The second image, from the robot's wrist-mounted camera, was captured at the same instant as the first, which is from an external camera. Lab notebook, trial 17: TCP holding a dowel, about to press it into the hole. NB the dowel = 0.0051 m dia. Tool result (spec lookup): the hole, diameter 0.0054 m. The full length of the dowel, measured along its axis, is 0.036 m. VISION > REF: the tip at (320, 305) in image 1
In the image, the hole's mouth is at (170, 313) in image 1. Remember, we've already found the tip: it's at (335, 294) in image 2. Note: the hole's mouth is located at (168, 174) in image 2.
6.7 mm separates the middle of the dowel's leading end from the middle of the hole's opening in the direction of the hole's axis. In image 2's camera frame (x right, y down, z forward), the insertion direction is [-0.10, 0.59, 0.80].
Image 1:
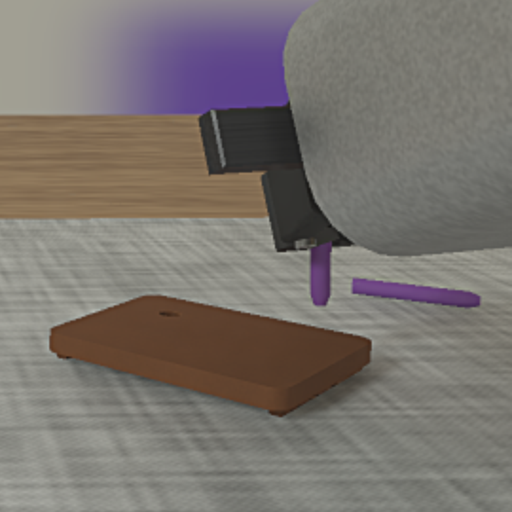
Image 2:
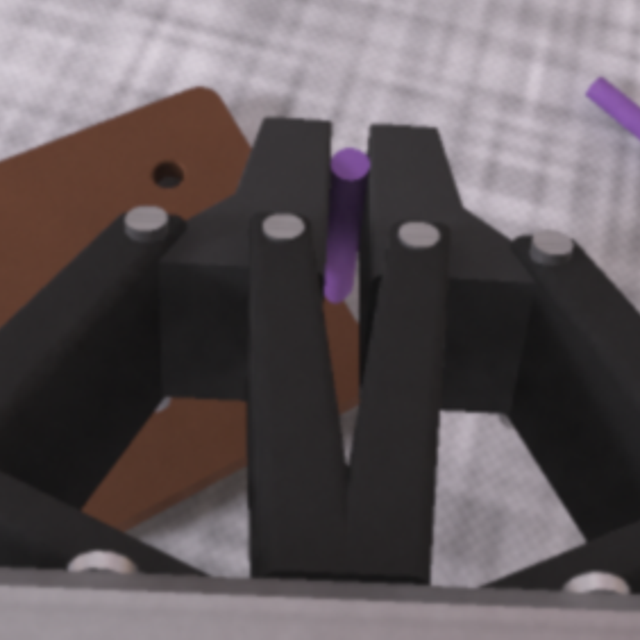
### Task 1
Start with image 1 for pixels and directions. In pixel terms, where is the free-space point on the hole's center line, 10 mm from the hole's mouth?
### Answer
(171, 277)

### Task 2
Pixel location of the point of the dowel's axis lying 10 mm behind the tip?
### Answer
(320, 266)

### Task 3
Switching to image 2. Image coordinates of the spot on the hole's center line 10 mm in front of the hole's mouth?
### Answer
(165, 142)

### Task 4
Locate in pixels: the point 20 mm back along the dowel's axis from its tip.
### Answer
(343, 227)

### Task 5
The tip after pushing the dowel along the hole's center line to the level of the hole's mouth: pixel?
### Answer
(332, 312)

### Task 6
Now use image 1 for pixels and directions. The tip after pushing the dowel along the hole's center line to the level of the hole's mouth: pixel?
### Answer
(318, 330)

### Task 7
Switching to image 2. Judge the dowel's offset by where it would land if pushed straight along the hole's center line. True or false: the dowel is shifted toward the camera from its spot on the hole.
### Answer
True

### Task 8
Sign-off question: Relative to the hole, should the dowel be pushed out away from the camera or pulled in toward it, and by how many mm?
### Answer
Out away from the camera, 26.1 mm

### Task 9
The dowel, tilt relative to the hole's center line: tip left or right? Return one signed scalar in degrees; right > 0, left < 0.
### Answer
1.2

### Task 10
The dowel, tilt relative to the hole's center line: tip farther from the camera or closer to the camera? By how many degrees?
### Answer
1.8 deg closer

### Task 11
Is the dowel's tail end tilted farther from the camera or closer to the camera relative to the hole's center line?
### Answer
farther

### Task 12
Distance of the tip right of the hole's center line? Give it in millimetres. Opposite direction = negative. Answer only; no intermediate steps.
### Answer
27.5

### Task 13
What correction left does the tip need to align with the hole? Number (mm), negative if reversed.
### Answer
27.5

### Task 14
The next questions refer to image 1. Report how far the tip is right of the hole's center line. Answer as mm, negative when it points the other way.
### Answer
37.6

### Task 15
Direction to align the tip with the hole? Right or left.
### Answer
left

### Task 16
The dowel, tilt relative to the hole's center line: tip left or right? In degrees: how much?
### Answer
2.0 deg right
